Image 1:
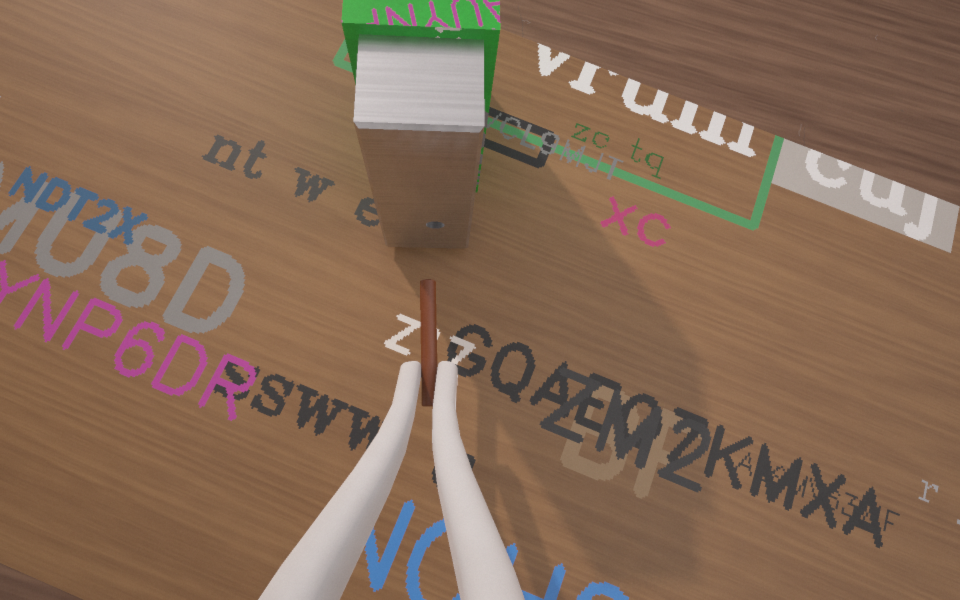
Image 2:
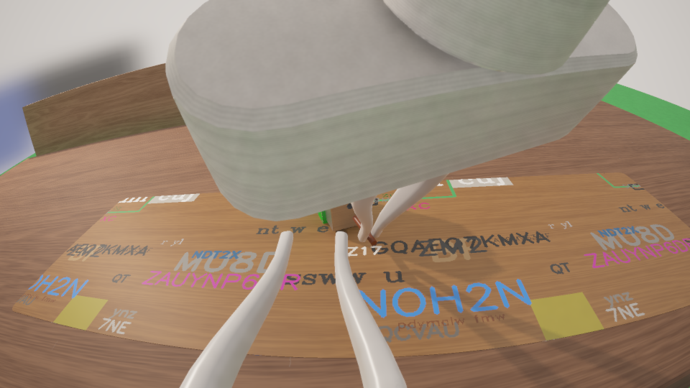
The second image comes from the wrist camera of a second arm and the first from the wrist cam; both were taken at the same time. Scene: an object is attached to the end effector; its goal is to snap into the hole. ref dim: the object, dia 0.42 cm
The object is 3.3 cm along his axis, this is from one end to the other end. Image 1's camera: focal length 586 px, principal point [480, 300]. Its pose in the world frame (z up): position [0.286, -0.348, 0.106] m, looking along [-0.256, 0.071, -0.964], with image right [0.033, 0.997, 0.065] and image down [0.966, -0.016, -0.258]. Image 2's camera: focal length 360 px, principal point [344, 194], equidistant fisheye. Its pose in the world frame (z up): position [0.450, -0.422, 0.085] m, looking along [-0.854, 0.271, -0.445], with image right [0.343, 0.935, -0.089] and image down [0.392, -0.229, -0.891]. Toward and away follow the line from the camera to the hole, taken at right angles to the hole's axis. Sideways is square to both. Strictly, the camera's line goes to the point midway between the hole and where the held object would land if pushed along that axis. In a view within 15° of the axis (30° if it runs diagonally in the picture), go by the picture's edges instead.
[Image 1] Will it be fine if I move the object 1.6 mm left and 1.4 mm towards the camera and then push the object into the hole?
No. That move goes the wrong way. Tilt the object's tail end 2.3° left and 3.7° towards the camera, pivoting on its tip. Move the object 1.6 mm right and 1.4 mm towards the camera. Then guide it straight in.
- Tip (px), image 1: [427, 280]
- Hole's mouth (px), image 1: [435, 225]
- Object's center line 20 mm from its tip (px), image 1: [429, 356]
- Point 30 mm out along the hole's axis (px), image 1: [432, 334]
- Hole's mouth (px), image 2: [350, 206]
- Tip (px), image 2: [355, 217]
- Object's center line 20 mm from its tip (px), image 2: [366, 232]
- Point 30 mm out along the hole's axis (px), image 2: [364, 225]
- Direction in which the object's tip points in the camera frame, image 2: [-0.35, -0.45, 0.82]
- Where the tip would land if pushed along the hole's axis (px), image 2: [348, 208]
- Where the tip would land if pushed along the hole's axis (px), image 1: [429, 226]
